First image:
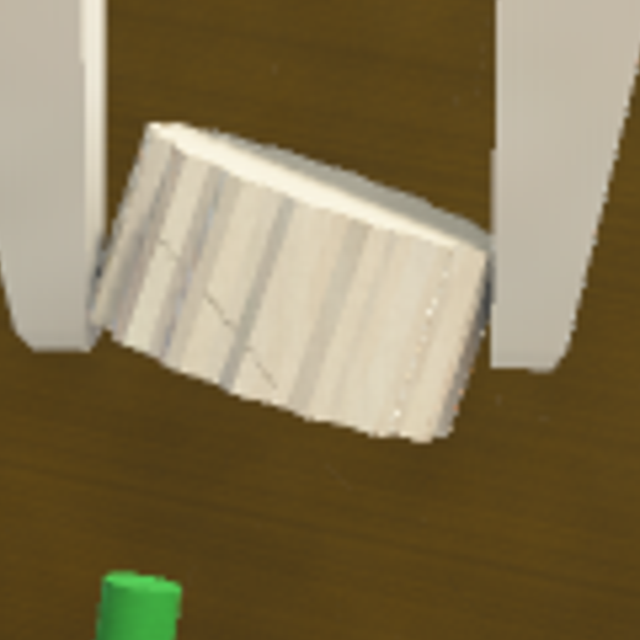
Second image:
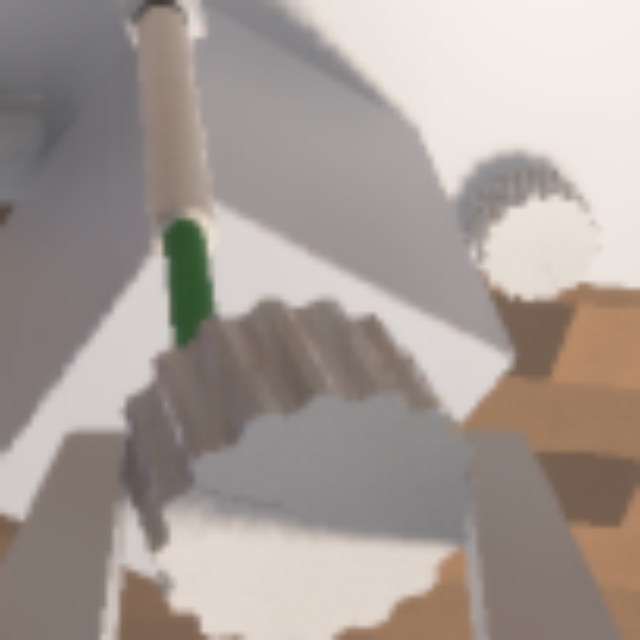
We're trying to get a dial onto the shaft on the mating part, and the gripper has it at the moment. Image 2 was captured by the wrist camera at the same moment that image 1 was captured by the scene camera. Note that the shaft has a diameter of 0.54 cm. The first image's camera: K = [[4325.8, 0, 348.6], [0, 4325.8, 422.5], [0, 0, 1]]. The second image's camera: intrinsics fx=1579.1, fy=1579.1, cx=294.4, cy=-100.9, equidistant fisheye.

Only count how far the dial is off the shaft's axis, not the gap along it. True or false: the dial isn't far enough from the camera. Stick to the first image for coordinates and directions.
False
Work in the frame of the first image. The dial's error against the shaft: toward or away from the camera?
Away
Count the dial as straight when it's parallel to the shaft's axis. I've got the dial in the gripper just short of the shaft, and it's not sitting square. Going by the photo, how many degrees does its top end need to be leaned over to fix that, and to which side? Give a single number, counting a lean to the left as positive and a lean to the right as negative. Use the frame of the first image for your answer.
10.6°
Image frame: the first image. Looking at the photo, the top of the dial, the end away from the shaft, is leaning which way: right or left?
right
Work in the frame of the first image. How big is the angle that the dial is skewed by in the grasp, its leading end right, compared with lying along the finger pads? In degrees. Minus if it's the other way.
-17.6
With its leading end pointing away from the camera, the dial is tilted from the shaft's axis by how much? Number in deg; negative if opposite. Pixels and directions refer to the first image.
1.7
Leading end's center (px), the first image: (266, 372)
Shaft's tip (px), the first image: (142, 582)
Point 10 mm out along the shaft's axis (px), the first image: (163, 439)
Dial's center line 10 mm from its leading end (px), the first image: (312, 240)
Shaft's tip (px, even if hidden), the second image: (212, 478)
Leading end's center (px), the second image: (270, 427)
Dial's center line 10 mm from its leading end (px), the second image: (306, 497)
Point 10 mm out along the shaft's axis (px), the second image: (221, 543)
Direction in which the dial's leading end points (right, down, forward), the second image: [-0.30, -0.31, 0.90]
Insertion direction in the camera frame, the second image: [-0.12, -0.31, 0.94]
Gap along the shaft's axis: 13.5 mm
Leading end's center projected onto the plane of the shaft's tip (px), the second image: (255, 341)
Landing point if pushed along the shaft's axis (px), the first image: (239, 556)
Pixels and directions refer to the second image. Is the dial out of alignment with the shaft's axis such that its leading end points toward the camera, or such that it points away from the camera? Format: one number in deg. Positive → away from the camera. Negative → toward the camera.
-1.4
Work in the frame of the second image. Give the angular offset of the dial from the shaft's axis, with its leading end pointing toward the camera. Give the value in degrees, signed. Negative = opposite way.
1.4
